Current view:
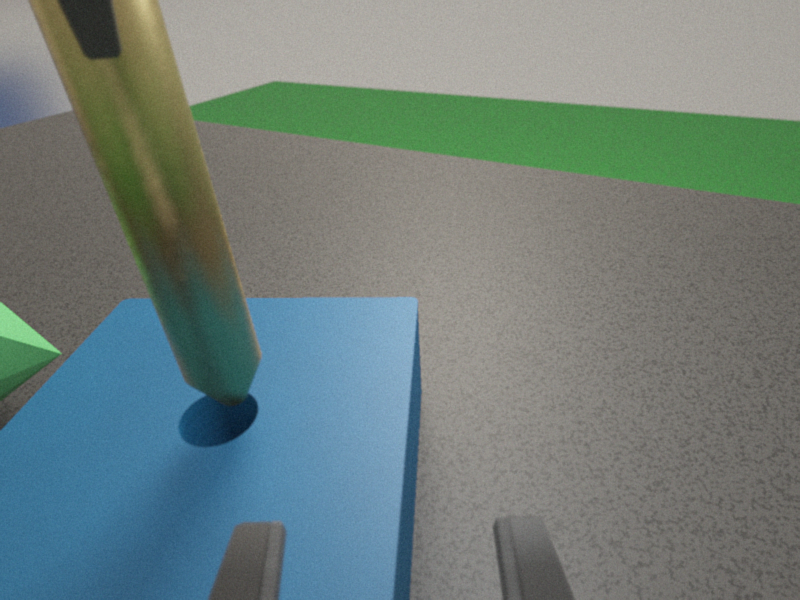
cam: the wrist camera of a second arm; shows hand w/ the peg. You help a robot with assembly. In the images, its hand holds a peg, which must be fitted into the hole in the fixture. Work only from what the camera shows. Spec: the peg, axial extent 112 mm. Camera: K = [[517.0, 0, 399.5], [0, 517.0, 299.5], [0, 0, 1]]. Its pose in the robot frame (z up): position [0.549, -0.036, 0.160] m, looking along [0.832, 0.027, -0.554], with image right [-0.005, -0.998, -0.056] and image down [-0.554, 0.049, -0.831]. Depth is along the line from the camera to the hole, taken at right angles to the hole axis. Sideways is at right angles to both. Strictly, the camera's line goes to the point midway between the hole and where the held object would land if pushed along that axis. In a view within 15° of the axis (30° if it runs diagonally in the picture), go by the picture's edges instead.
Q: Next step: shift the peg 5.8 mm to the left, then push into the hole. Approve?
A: Yes. It's already straight, so go ahead.

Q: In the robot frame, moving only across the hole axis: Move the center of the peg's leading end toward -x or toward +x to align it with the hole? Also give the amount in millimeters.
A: 2.5 mm -x

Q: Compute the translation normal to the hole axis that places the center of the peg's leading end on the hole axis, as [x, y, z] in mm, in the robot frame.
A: [-2.5, 5.3, 0.0]

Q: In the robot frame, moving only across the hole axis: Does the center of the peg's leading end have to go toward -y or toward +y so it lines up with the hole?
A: +y

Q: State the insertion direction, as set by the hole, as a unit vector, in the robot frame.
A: [0.00, 0.00, -1.00]

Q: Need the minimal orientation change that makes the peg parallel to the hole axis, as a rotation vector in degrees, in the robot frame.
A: [2, -1, 0]

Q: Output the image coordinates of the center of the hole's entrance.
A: (218, 416)

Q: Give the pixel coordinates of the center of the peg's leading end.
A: (234, 397)

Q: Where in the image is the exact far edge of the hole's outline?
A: (211, 392)

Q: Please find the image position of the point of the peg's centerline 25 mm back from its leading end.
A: (211, 329)

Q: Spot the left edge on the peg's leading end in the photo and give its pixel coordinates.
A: (222, 402)

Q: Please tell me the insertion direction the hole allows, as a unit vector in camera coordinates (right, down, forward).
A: [0.06, 0.83, 0.55]

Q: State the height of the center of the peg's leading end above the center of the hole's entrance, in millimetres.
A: 5.1

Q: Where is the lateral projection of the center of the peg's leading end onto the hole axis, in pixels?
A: (214, 404)

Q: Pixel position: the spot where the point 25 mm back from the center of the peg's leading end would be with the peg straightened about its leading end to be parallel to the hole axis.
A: (213, 330)
